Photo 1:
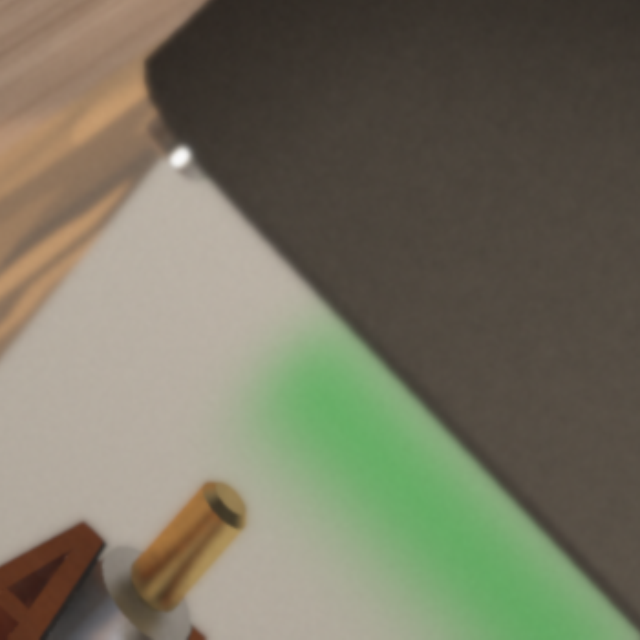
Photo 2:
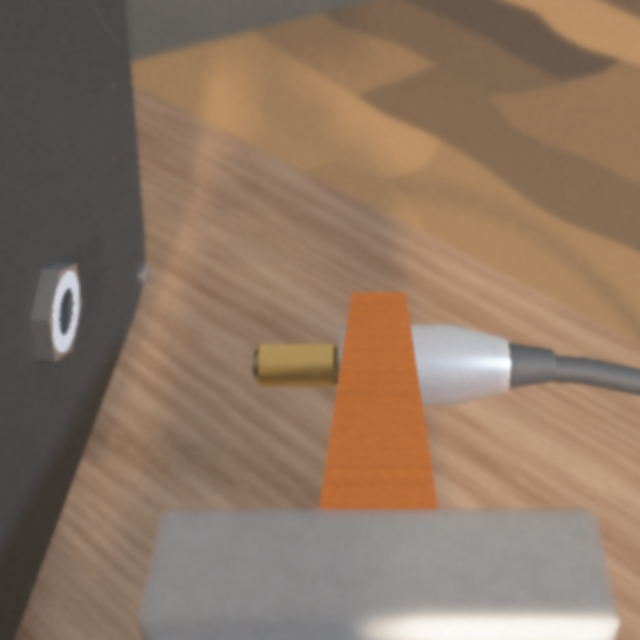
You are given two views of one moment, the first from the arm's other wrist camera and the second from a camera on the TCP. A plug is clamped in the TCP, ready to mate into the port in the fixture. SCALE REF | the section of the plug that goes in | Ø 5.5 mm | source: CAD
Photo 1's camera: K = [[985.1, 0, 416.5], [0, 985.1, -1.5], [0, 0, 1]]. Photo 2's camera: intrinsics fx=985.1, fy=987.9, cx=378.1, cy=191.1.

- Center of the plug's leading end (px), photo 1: [231, 497]
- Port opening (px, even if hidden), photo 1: [461, 344]
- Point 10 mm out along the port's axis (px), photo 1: [385, 423]
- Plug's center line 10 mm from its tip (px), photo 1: [155, 583]
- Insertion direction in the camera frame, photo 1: [0.71, -0.69, 0.10]
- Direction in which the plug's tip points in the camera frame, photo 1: [0.67, -0.74, 0.07]
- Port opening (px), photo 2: [66, 311]
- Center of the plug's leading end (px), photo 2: [254, 365]
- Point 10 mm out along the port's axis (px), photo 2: [145, 316]
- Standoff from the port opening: 24.1 mm
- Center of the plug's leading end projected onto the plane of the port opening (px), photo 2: [67, 352]
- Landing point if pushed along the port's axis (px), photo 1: [420, 305]
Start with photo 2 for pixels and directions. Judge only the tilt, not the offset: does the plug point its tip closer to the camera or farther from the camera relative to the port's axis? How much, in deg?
1° farther
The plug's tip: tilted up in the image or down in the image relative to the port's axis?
Down
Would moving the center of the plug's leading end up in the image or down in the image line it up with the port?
Up
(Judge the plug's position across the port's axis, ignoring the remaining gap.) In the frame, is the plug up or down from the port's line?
It's down from the line in the frame.
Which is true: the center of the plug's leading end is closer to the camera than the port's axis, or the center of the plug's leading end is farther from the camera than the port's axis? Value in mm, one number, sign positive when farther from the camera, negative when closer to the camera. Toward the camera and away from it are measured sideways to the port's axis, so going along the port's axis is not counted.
2.6
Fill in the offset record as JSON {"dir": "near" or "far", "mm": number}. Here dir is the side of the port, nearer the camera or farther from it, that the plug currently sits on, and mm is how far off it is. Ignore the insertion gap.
{"dir": "far", "mm": 2.6}
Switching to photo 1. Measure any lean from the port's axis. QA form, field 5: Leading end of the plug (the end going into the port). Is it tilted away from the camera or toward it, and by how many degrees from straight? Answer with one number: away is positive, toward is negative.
-2°
